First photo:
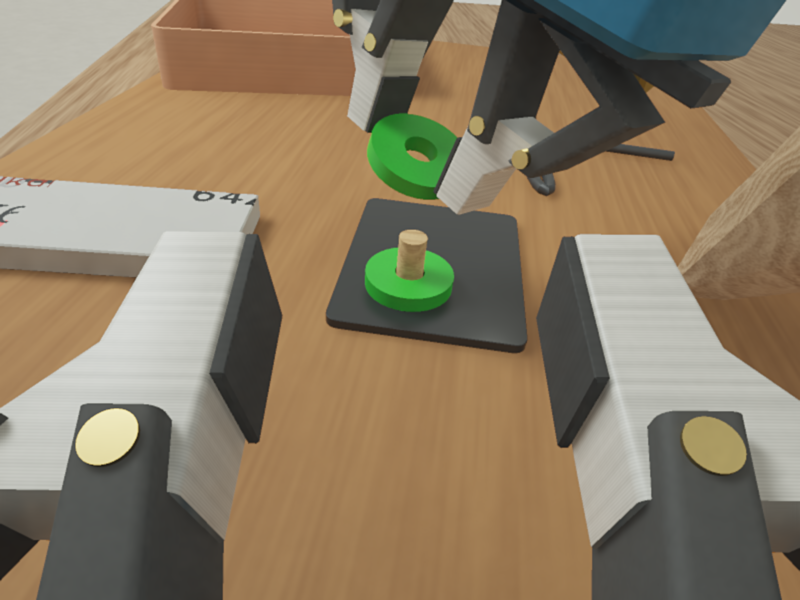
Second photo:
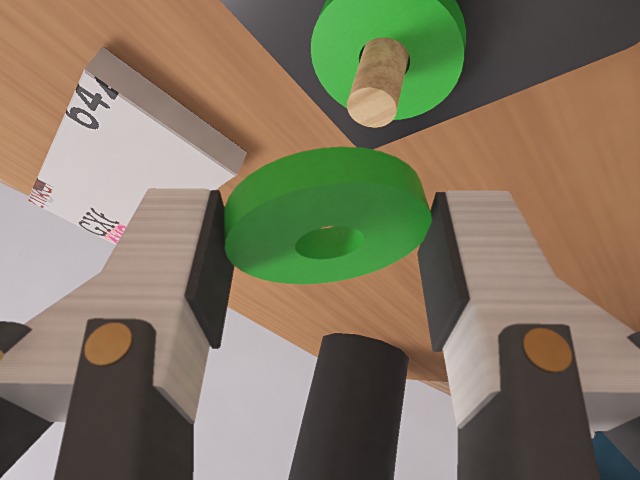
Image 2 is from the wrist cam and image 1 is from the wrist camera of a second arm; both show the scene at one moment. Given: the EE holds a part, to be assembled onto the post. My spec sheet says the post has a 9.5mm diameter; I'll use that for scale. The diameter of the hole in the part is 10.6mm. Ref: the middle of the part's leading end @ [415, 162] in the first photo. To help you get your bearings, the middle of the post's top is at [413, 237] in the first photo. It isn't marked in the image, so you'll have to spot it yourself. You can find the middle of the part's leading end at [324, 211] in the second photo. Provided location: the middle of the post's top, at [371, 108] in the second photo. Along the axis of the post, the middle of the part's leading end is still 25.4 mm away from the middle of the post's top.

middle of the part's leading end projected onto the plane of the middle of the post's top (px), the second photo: [356, 104]
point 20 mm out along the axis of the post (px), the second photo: [349, 190]
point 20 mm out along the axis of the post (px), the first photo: [419, 182]
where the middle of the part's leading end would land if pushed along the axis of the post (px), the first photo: [408, 232]
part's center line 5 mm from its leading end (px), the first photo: [420, 150]
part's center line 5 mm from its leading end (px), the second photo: [328, 239]
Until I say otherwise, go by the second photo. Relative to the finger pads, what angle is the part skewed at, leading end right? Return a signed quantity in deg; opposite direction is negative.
-9
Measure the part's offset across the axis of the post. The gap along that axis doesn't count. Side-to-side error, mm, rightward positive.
-3.0 mm
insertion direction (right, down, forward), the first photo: [-0.07, 0.79, 0.61]
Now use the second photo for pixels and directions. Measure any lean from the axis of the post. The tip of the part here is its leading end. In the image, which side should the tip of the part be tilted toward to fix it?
Right
